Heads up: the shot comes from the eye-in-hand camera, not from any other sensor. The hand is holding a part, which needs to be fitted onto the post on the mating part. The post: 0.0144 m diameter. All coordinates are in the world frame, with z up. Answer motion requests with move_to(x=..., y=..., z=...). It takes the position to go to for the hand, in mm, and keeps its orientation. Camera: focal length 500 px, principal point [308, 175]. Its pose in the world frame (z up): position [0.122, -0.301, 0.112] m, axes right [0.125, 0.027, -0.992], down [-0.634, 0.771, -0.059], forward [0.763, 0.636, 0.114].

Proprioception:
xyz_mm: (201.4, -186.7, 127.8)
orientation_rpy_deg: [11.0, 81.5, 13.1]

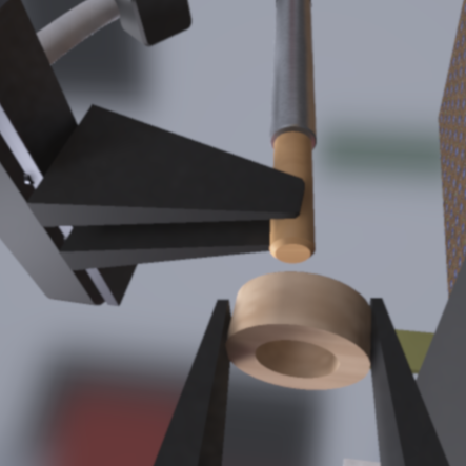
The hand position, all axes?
(201.4, -186.7, 127.8)
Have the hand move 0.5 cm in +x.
move_to(x=206.4, y=-186.7, z=127.8)
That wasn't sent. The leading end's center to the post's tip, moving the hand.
move_to(x=224.7, y=-182.0, z=134.5)
